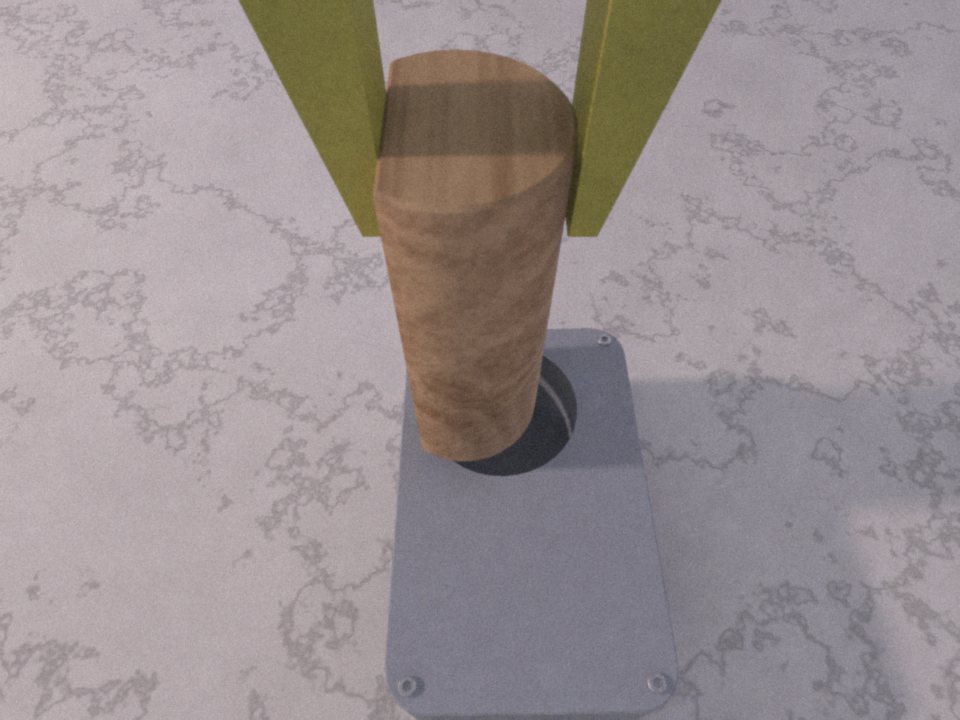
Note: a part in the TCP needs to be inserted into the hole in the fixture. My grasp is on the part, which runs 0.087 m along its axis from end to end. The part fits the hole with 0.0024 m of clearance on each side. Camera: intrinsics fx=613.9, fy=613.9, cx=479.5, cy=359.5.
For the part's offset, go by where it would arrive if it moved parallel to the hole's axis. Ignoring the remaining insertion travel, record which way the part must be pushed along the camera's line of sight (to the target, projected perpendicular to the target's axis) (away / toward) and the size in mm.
Away, 0.9 mm

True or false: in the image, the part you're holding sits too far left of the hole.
True

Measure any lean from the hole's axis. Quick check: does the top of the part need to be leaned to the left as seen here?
Yes.

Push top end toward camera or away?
away
